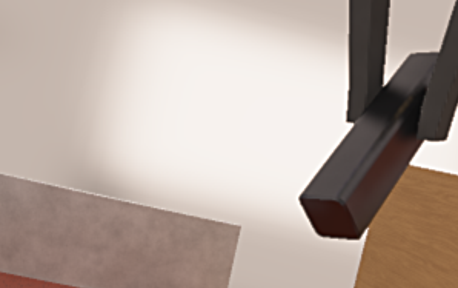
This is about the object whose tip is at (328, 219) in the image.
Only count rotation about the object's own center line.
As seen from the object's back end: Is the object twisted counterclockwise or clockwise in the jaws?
Clockwise
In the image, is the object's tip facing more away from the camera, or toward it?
Toward
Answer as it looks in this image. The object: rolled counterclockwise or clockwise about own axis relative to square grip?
Counterclockwise
